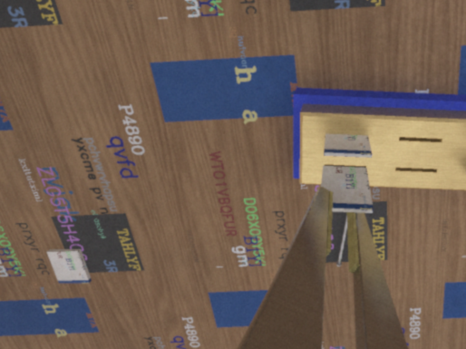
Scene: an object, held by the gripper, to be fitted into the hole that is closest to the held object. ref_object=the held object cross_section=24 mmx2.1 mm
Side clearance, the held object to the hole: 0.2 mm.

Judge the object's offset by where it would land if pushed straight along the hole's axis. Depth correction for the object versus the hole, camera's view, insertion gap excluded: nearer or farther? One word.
farther
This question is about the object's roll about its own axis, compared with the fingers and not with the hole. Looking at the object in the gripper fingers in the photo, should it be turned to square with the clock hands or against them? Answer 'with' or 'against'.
with
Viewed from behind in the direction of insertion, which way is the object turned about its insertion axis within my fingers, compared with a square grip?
Anticlockwise
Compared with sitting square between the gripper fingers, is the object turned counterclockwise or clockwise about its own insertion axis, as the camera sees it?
Counterclockwise
